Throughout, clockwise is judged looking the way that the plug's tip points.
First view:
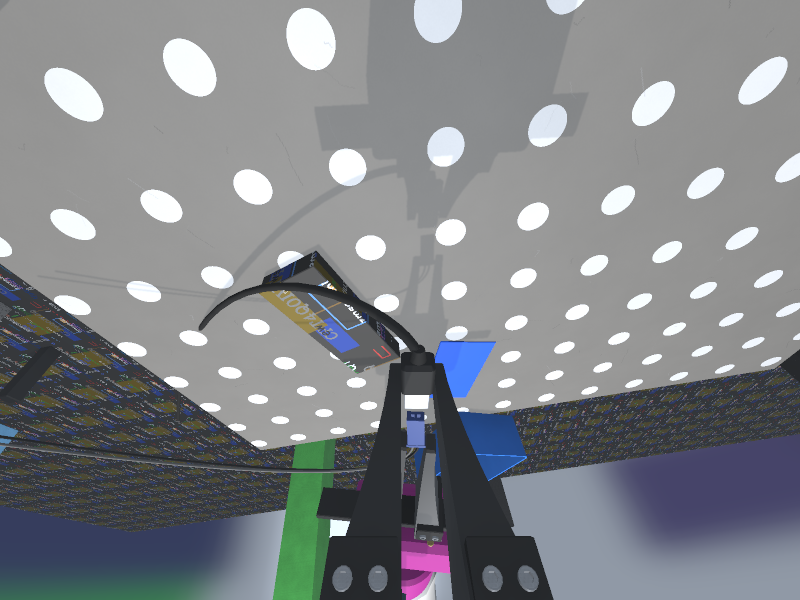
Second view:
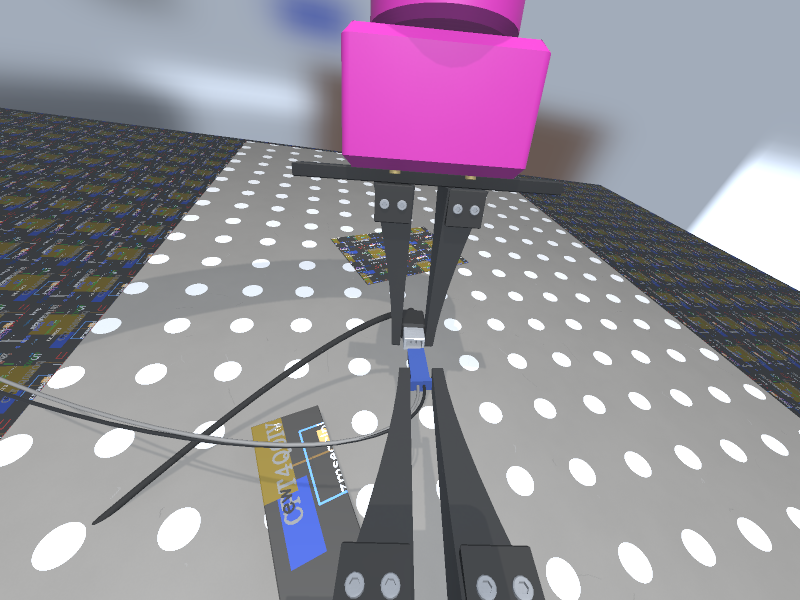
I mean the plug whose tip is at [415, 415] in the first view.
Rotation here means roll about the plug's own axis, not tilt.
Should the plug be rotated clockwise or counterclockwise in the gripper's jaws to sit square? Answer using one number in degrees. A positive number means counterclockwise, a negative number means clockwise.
0
